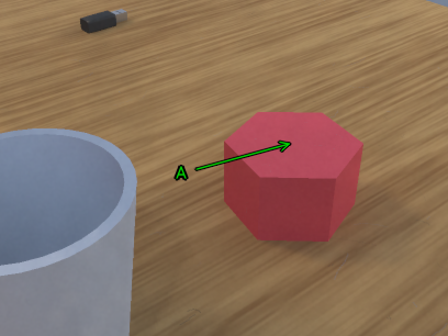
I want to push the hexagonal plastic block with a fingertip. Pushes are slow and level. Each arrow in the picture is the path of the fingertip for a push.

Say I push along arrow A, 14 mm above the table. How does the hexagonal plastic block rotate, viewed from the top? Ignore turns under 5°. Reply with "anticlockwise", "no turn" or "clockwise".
clockwise
